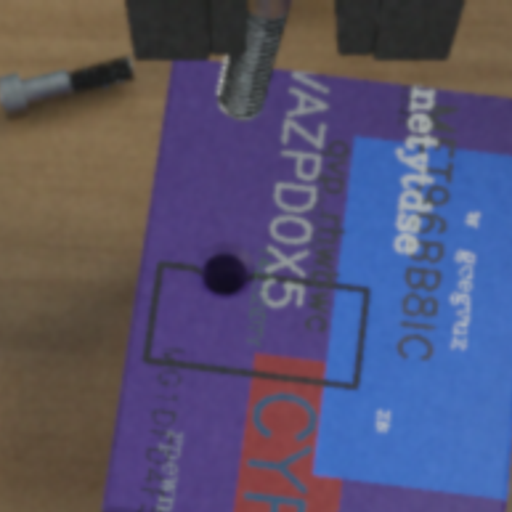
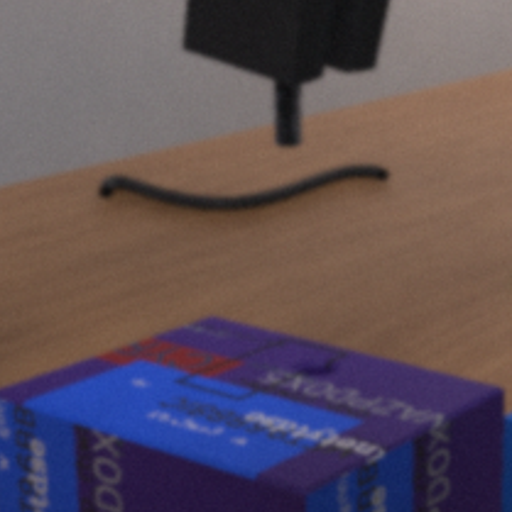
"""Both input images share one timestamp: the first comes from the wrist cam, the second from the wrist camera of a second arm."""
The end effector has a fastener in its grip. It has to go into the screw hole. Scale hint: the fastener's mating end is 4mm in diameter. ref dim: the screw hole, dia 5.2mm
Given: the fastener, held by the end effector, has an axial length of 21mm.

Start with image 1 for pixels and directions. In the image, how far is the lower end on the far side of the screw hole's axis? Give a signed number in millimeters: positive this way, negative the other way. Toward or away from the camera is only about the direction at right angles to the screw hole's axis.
-3.6
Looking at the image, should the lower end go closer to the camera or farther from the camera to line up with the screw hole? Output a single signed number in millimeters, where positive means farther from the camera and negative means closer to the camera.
3.6
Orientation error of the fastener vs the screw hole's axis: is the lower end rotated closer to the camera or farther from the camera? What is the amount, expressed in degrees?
6° closer
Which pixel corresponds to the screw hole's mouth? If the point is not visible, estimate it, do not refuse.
[224, 270]
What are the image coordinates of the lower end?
[240, 101]
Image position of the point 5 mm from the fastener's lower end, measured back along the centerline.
[252, 53]
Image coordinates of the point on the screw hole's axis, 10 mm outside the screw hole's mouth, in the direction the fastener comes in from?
[225, 220]
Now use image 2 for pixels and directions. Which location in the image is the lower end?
[288, 143]
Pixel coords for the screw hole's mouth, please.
[316, 367]
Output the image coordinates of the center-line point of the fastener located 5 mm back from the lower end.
[288, 109]
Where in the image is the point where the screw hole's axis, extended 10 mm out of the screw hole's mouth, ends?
[316, 301]
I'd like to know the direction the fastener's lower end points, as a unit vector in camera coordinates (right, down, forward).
[-0.06, 0.89, 0.45]
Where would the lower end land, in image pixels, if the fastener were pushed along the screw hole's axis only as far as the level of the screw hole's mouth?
[291, 365]
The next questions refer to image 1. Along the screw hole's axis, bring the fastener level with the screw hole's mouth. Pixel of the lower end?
[233, 300]
